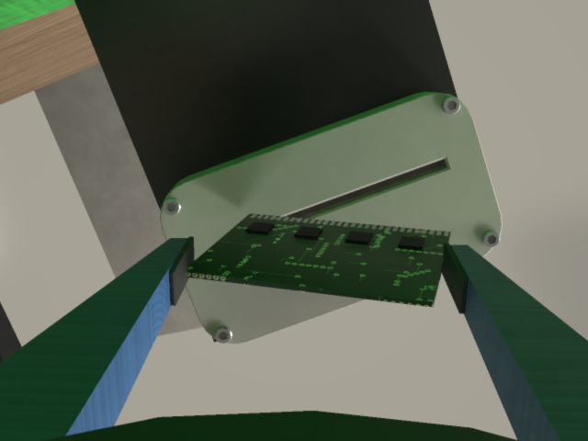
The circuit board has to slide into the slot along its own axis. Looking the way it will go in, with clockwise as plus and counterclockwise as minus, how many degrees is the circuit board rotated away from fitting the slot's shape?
+20°
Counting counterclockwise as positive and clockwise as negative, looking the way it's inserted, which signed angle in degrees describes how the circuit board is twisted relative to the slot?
-20°
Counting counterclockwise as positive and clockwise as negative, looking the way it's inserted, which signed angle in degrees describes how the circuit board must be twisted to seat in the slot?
20°
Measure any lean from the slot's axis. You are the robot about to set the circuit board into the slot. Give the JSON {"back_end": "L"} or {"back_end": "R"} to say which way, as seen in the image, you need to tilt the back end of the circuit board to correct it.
{"back_end": "R"}
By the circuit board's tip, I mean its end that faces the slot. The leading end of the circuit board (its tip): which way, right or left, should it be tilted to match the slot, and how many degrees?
Left, 20°
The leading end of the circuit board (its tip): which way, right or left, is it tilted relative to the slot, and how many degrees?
Right, 20°
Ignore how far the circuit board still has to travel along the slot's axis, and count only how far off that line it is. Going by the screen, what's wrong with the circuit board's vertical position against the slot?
It's low
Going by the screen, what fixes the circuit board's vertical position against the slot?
Bring it higher
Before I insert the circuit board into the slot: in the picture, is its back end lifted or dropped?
Dropped
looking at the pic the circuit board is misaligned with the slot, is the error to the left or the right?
to the left
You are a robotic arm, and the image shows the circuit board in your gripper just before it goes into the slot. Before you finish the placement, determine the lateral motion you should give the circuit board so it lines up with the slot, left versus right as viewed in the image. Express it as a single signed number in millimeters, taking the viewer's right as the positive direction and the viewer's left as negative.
+4 mm
